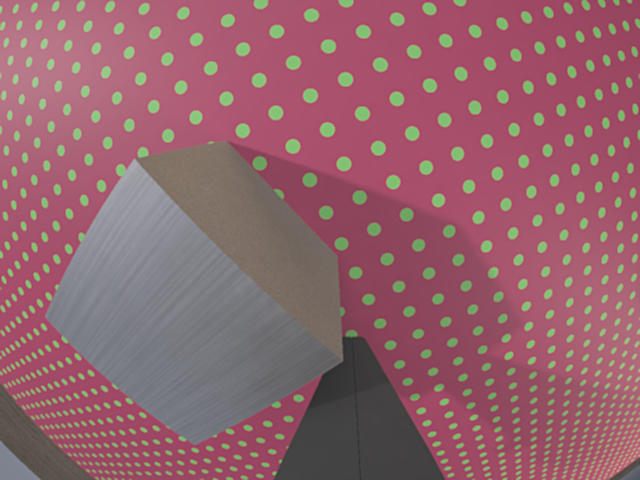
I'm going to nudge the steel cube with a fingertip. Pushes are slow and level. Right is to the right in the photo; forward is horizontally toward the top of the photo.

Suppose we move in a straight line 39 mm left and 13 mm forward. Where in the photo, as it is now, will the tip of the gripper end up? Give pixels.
[244, 311]

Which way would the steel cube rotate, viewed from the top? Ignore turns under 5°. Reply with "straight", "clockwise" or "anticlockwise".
clockwise

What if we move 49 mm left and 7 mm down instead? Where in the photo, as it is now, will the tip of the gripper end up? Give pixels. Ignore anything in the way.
[227, 326]

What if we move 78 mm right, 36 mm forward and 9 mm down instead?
[540, 242]
